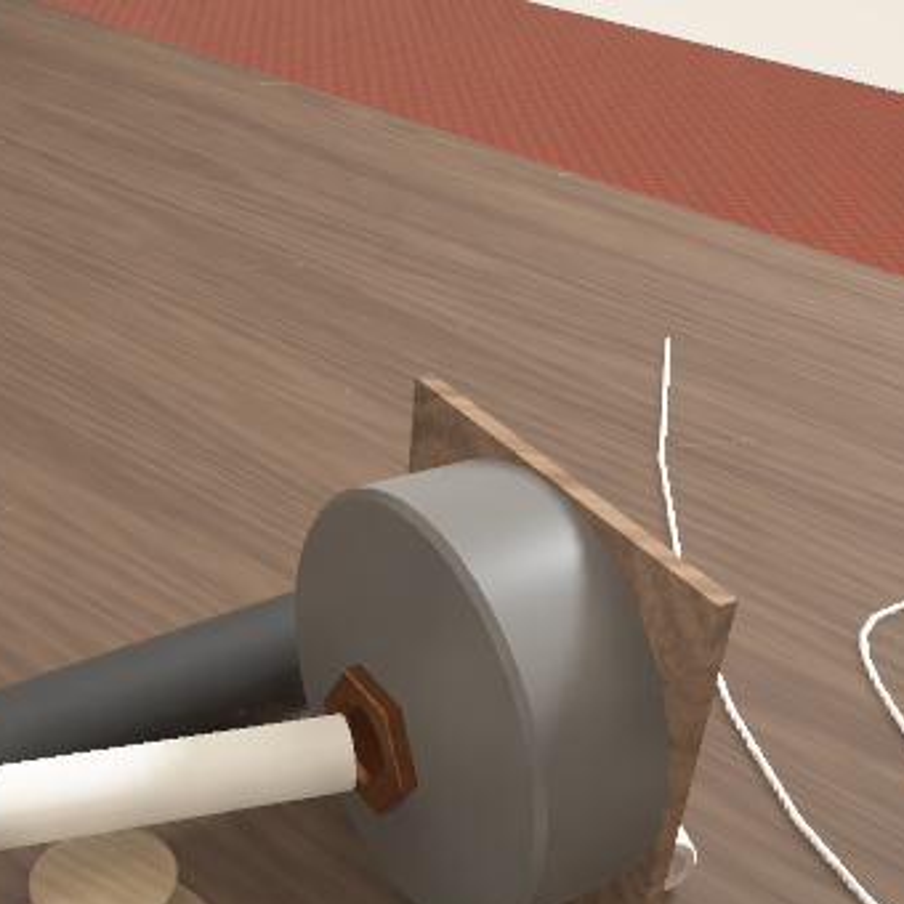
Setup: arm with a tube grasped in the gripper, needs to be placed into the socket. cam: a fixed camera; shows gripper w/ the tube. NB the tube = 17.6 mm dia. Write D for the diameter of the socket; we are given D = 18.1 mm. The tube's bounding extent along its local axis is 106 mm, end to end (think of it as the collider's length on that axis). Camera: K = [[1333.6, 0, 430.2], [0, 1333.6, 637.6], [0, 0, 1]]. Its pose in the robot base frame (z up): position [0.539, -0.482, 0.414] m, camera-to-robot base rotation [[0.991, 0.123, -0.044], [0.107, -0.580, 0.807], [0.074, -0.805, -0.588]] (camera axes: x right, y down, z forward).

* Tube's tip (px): (345, 752)
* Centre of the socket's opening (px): (360, 744)
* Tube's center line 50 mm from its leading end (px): (122, 788)
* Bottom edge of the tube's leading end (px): (351, 790)
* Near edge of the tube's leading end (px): (353, 747)
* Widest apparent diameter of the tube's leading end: 77 px
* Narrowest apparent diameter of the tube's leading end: 17 px
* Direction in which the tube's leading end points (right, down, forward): [0.95, -0.13, 0.29]
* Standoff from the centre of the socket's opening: 5.9 mm
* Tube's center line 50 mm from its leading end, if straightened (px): (138, 825)
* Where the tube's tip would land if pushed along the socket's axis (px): (367, 744)

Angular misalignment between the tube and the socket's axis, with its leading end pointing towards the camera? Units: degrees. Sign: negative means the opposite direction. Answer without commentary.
10

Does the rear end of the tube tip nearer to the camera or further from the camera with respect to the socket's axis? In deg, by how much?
Further, 10°

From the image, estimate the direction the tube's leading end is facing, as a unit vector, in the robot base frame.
[0.91, 0.42, 0.00]

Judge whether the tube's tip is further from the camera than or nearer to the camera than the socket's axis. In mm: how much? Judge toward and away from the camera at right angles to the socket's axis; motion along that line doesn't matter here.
Nearer, 4.0 mm

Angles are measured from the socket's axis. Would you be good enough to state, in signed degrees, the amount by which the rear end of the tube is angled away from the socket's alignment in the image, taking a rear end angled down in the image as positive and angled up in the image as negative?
-10°

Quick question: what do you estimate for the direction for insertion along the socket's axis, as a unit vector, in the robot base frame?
[0.78, 0.63, 0.00]
